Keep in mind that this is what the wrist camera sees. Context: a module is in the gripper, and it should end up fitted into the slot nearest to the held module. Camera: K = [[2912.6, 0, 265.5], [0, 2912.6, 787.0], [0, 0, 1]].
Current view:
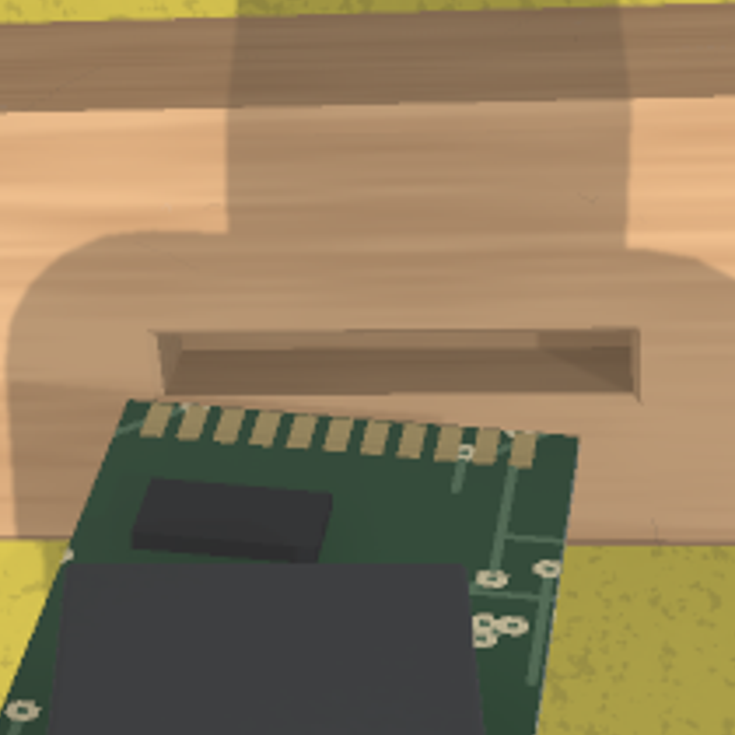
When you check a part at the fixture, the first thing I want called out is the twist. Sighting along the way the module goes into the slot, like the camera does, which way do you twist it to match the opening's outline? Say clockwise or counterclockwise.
counterclockwise
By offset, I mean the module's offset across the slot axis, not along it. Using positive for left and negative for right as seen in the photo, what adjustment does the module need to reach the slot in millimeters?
-1 mm
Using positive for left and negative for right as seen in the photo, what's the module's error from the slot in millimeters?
+1 mm
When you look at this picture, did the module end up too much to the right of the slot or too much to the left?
left
